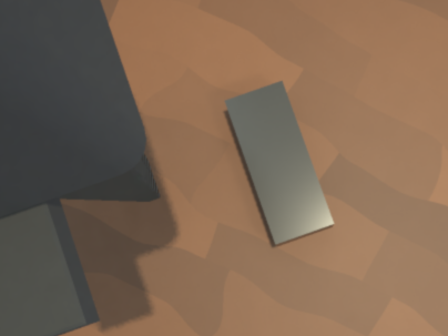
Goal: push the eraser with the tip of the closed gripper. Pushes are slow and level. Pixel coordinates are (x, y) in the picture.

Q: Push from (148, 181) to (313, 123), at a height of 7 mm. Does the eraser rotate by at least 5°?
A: Yes
